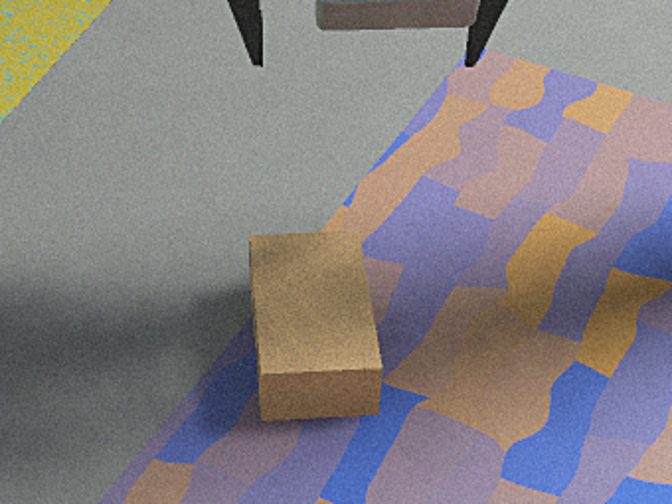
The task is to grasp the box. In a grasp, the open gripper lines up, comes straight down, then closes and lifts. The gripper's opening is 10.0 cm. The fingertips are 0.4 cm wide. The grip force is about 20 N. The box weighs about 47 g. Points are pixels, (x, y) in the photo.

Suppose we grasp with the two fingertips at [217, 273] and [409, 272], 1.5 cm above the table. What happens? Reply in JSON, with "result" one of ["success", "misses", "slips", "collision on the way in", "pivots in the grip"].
{"result": "success"}
